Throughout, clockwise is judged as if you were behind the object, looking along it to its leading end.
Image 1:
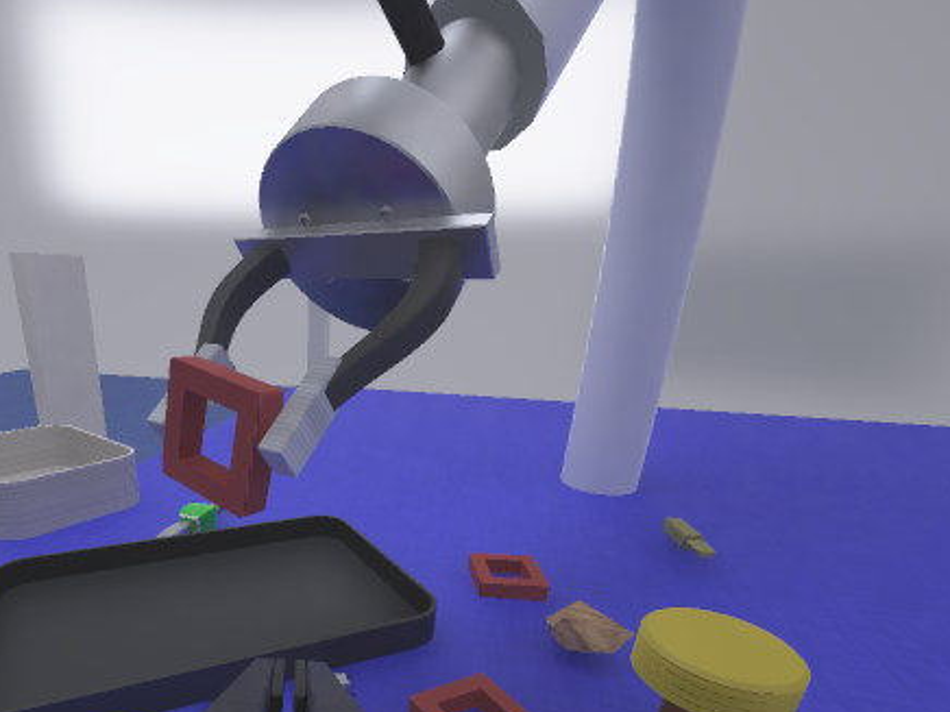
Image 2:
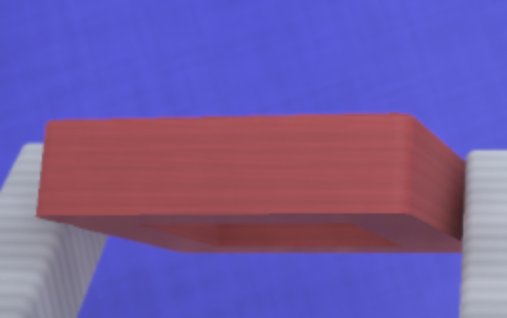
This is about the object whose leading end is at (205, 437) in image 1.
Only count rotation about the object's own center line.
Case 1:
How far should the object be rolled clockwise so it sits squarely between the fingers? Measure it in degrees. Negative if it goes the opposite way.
10

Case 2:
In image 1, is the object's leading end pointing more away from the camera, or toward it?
Toward
